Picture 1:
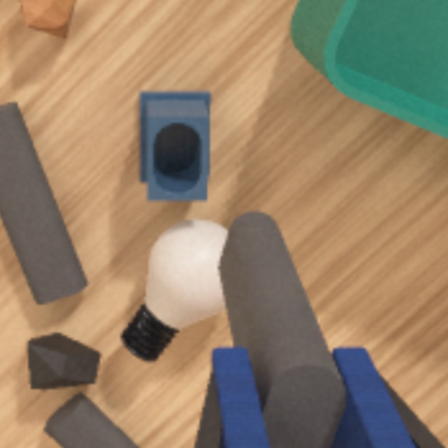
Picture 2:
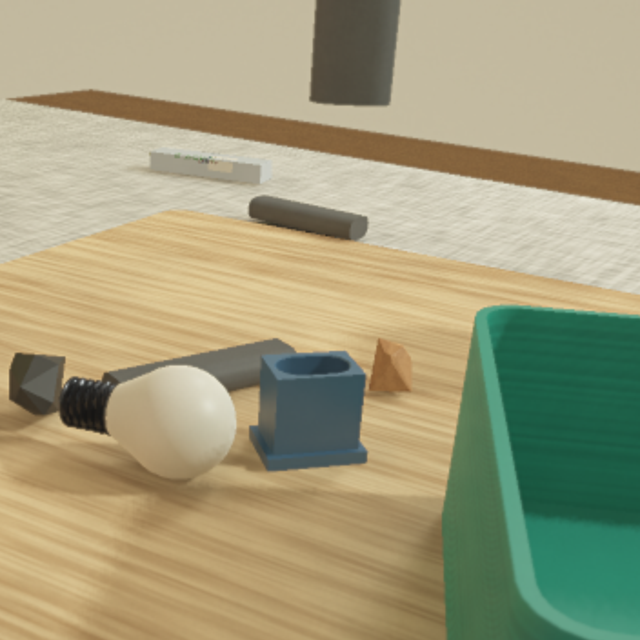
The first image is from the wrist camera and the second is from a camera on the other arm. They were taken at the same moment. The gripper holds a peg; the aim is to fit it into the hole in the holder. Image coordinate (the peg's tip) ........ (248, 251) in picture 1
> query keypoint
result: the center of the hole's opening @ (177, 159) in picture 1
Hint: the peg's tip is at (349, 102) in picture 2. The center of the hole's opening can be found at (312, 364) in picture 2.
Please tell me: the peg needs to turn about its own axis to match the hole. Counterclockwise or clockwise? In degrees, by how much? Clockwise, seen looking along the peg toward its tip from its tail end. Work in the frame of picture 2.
15.1° counterclockwise
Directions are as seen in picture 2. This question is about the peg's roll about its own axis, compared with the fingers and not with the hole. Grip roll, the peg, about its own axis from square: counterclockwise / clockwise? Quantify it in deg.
15.1° clockwise
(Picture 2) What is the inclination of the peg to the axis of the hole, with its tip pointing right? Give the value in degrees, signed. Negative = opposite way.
0.0
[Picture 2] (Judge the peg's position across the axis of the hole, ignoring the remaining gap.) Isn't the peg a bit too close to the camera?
Yes
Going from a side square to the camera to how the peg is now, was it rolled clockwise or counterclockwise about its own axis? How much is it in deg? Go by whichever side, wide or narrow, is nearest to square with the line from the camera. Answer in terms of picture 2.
4.6° counterclockwise
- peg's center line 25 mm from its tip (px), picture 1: (265, 306)
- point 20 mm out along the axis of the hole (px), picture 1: (180, 181)
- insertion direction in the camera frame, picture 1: [0.00, -0.24, 0.97]
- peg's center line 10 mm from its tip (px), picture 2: (354, 50)
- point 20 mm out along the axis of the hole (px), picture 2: (318, 289)
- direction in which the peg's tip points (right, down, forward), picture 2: [-0.04, 0.85, 0.52]
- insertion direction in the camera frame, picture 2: [-0.04, 0.85, 0.52]
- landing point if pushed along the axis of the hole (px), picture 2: (326, 382)
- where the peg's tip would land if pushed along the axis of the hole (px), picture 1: (221, 160)
